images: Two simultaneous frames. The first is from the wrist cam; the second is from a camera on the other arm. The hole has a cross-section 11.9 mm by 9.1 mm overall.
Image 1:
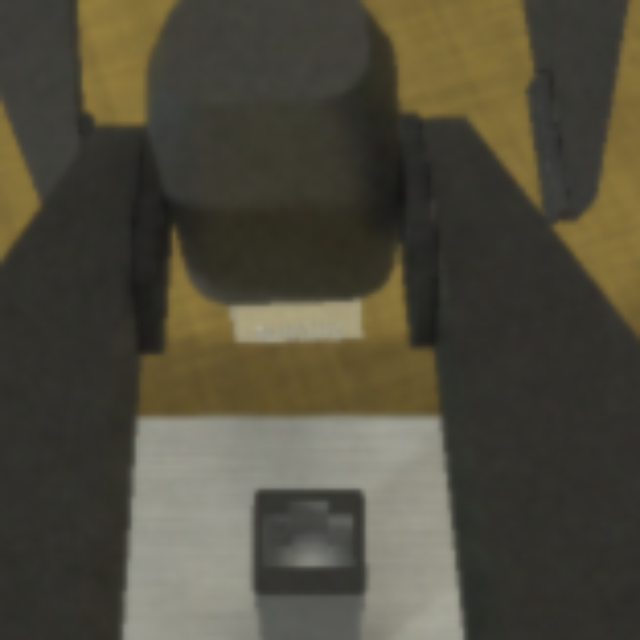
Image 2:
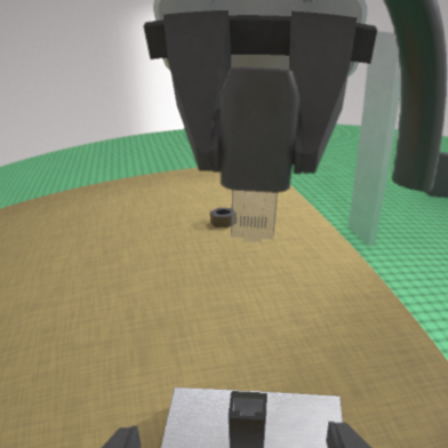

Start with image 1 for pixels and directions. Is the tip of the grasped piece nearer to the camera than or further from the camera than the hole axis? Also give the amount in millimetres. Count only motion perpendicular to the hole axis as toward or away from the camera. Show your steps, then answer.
Image 1: tip at (298, 309), hole at (309, 541)
Image 2: tip at (252, 233), hole at (248, 404)
Let g be the gap along the axis, d the offset away from image 1's camera, and s the offset to the right in image 1
s ≈ -0.7 mm
In image 1 it looks 21.3 mm out along the axis: 0.26 g + 0.97 d + 0.01 s = 21.3
In image 2 it looks 48.0 mm out along the axis: 0.66 g - 0.75 d + 0.03 s = 48.0
Solving: g = 74.9 mm, d = 1.9 mm
Answer: further, 1.9 mm

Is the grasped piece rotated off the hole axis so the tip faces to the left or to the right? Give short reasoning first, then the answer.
Tip at (298, 309)
30 mm back along its center line: (280, 156)
If it were straight, that would be at (295, 155)
The difference has a component of 15.3 px to the left
At about 13.01 px/mm, that's 15.3 / 13.01 = 1.2 mm
Its back end leans asin(1.2 / 30) = 2° that way, so its tip points to the right
Answer: right

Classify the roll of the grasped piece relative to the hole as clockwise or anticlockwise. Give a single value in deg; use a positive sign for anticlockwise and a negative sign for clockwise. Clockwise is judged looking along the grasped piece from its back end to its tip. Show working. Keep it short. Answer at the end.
Across its tip, its midline runs from (236, 311) to (360, 306)
Matched to the hole, that would run from (236, 310) to (360, 307)
So it's rolled about 1° anticlockwise
Answer: 1

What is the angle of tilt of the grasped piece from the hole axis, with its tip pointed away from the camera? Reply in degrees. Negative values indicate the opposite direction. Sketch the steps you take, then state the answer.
Tip at (298, 309)
30 mm back along its center line: (280, 156)
If it were straight, that would be at (295, 155)
The difference has a component of 0.5 px nearer to the camera
At about 11.34 px/mm, that's 0.5 / 11.34 = 0.0 mm
Its back end leans asin(0.0 / 30) = 0° that way
Answer: 0

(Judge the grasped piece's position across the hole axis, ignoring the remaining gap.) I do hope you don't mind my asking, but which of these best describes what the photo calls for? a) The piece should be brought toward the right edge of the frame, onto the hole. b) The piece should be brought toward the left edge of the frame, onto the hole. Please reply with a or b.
a

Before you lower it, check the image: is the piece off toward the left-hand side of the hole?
Yes
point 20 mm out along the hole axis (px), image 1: (308, 498)
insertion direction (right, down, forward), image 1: [0.02, 0.47, 0.88]
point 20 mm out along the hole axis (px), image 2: (248, 369)
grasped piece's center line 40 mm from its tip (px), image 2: (260, 93)
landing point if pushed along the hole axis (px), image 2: (249, 408)
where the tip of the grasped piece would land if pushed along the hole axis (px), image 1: (303, 527)
